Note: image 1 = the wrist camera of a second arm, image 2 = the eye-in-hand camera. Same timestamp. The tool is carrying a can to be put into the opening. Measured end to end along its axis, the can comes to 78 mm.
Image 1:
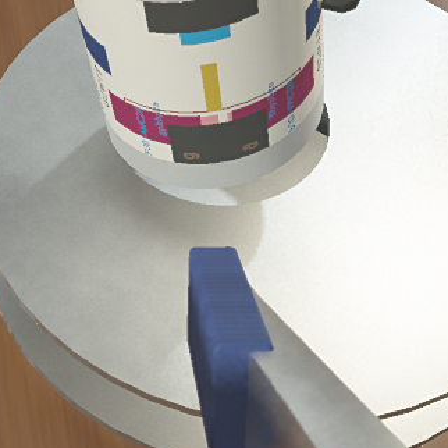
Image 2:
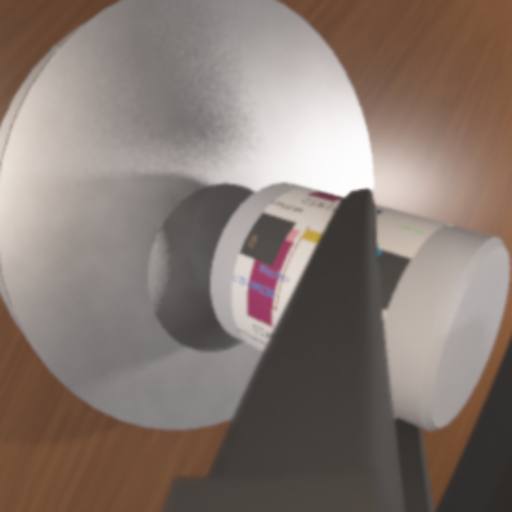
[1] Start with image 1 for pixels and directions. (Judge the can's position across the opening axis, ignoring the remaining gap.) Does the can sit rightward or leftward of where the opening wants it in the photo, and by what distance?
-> Leftward, 1.7 mm
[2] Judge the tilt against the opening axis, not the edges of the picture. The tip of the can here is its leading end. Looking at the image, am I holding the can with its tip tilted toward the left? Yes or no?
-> No
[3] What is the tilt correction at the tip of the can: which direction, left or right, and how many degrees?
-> Left, 10°
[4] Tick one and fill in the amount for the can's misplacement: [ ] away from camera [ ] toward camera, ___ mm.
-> Toward camera, 10.3 mm
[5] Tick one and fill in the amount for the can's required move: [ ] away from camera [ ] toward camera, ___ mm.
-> Away from camera, 10.3 mm
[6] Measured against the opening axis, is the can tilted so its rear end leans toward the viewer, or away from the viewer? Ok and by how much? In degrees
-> 2 degrees toward
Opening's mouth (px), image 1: (219, 118)
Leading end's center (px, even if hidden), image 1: (214, 108)
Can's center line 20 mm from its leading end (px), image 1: (206, 52)
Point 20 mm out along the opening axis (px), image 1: (225, 65)
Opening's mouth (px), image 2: (224, 269)
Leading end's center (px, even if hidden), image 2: (268, 261)
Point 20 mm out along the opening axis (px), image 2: (258, 281)
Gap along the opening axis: 14.3 mm
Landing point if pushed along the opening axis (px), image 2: (244, 255)
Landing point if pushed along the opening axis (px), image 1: (209, 145)
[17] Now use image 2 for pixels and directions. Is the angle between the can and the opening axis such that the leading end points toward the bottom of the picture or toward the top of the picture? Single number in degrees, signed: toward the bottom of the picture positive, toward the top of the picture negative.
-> -4
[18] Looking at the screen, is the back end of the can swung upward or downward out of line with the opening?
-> downward
